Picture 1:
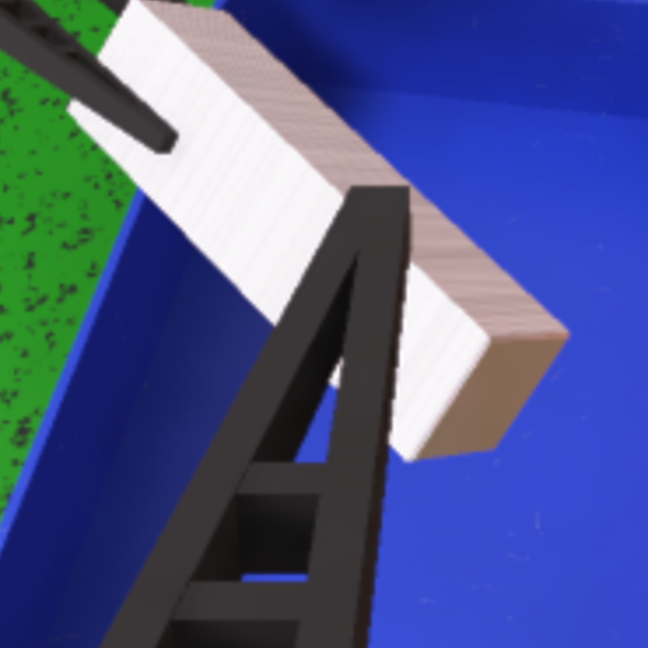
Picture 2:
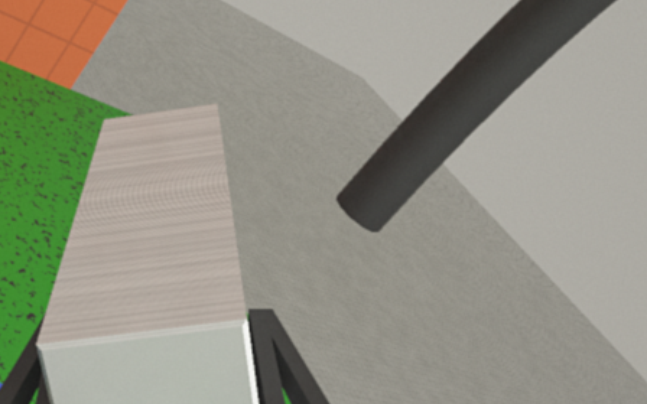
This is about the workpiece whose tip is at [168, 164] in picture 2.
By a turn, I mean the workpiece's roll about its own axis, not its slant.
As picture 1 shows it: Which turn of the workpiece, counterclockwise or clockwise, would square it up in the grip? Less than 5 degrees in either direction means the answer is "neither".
counterclockwise

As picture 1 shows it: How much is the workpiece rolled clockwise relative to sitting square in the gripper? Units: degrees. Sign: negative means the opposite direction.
9

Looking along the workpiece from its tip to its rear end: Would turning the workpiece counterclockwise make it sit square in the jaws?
yes

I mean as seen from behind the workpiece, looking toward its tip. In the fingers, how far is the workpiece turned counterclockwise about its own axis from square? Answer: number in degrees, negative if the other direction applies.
9
